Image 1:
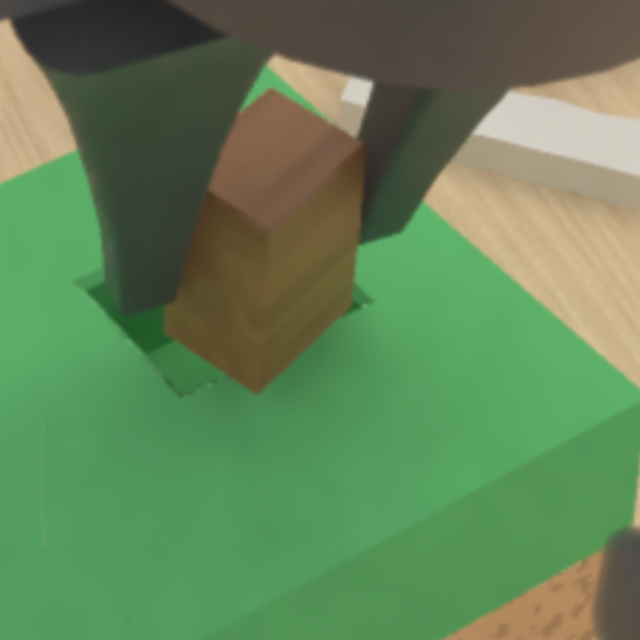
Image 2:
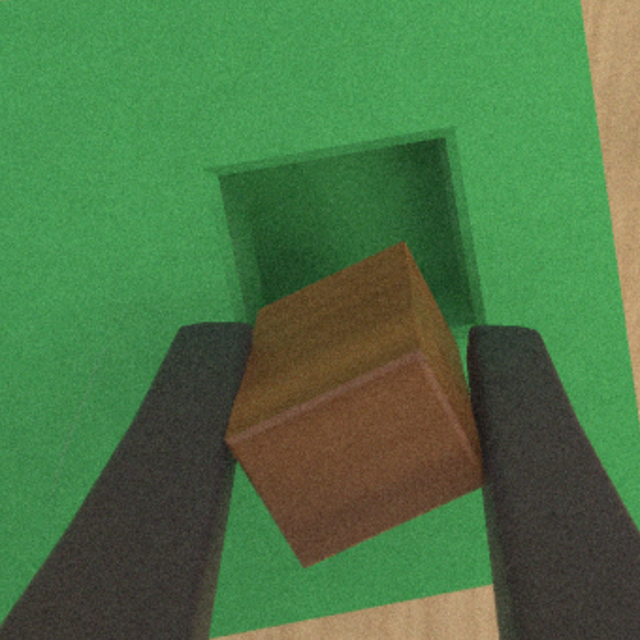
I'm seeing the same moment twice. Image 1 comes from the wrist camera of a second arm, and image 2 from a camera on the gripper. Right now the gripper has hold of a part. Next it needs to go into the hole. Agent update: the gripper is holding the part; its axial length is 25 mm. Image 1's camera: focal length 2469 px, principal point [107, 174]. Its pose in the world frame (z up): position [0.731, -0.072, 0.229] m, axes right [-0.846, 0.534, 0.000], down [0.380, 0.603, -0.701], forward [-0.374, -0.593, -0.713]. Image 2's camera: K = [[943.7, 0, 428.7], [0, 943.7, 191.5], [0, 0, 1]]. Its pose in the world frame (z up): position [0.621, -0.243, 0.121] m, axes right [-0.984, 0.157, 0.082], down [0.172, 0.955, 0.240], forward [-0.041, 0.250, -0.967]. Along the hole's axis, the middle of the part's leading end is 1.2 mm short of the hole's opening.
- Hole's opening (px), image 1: [221, 291]
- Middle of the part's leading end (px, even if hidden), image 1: [258, 322]
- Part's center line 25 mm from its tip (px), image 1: [269, 159]
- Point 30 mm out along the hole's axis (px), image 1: [214, 72]
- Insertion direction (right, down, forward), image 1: [0.06, 0.76, 0.65]
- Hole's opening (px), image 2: [349, 253]
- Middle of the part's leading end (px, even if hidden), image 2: [359, 325]
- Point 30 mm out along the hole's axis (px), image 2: [341, 342]
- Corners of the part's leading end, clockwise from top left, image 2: [265, 309], [401, 244], [451, 341], [319, 403]
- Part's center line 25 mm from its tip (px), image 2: [360, 461]
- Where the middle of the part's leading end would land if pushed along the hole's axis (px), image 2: [359, 322]
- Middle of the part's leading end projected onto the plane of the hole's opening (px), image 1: [258, 330]

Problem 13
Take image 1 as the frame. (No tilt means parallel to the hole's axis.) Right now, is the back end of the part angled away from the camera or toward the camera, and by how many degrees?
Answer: Toward the camera, 7 degrees

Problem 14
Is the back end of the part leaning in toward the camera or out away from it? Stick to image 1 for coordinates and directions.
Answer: toward

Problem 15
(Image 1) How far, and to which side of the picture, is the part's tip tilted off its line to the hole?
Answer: 3° to the left

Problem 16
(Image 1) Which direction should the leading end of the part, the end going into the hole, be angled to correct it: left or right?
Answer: right

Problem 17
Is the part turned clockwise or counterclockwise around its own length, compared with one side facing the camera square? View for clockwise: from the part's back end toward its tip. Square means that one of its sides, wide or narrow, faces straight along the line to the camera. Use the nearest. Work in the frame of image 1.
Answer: Clockwise

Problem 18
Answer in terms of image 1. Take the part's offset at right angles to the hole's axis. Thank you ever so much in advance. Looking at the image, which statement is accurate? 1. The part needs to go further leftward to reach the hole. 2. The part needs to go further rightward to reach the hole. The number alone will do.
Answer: 1

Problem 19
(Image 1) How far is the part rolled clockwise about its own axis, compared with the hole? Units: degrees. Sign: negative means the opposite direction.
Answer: -16

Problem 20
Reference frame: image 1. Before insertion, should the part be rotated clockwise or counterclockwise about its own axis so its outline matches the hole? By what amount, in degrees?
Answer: Clockwise, 16°

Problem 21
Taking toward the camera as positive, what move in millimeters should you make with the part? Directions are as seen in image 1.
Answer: -6.1 mm

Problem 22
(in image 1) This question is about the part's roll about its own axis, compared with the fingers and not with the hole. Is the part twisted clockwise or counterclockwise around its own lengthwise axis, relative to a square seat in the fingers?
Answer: Counterclockwise
